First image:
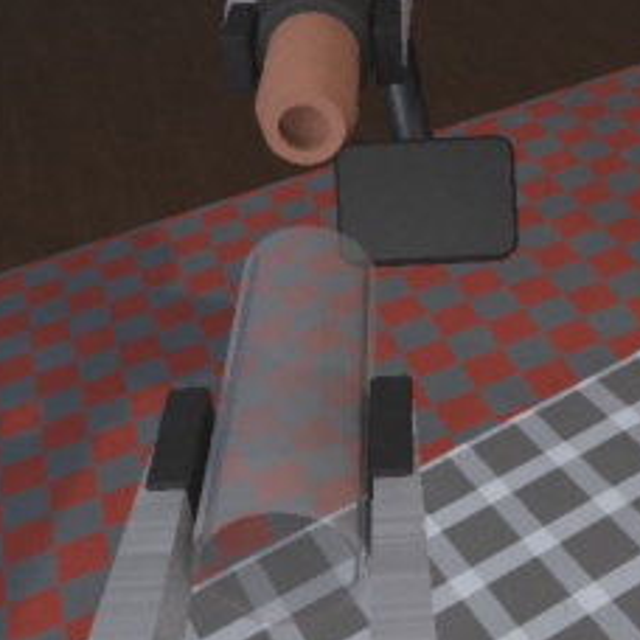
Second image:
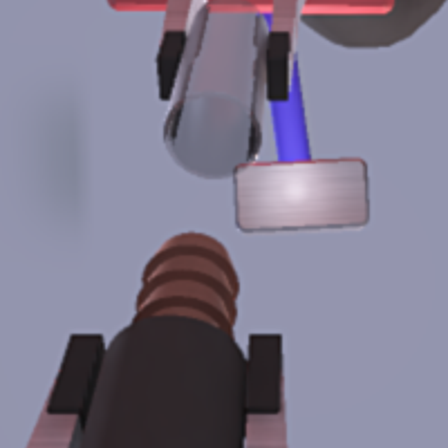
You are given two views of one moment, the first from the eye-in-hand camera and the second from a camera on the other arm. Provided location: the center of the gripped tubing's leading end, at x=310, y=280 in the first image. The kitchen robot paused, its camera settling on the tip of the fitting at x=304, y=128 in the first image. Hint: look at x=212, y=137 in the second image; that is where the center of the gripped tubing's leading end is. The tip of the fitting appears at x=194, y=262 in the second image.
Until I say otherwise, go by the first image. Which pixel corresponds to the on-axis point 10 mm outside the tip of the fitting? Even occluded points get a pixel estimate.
x=300, y=158

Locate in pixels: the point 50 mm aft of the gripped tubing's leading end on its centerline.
x=283, y=539

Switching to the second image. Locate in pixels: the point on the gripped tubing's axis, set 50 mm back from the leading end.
x=228, y=42

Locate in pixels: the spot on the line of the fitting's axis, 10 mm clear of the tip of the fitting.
x=199, y=232

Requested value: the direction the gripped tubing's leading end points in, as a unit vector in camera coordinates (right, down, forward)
[0.00, 0.60, -0.80]

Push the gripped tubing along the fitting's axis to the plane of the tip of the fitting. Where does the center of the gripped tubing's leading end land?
x=199, y=215

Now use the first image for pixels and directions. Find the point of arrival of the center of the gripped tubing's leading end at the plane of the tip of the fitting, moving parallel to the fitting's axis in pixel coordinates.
x=320, y=181

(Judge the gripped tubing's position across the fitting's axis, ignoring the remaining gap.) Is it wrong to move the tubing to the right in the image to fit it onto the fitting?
Yes

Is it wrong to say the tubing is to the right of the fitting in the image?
No

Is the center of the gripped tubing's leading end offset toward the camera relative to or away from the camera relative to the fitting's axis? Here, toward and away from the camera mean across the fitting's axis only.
away

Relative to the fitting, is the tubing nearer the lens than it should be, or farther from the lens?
Farther
